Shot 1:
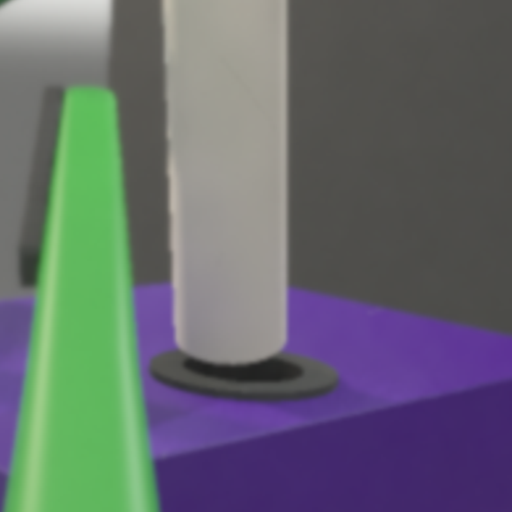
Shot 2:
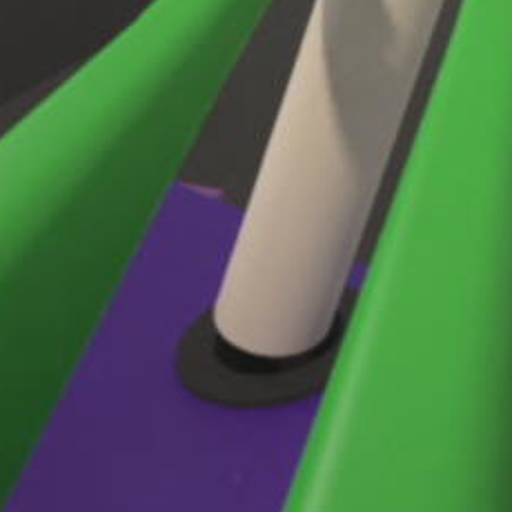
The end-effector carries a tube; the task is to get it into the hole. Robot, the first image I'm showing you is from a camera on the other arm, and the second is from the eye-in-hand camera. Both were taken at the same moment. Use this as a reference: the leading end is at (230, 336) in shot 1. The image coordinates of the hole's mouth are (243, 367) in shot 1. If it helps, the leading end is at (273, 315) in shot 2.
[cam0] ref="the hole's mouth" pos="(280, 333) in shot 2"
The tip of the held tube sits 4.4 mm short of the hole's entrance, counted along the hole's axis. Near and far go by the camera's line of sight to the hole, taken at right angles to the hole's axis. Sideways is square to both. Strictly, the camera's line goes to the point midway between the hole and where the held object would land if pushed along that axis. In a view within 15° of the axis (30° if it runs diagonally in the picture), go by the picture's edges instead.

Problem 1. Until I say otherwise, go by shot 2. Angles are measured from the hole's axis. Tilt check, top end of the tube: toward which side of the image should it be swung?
Left

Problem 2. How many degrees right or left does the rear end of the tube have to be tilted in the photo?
16° left.

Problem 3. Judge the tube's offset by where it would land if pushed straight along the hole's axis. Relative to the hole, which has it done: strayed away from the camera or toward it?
toward

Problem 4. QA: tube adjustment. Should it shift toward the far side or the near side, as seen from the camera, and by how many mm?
Far side, 2 mm
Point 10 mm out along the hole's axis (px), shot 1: (246, 300)
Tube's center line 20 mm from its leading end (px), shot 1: (228, 210)
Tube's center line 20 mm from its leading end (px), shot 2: (315, 193)
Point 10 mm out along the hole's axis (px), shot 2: (280, 271)
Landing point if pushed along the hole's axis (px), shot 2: (273, 342)
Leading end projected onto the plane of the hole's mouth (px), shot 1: (229, 365)
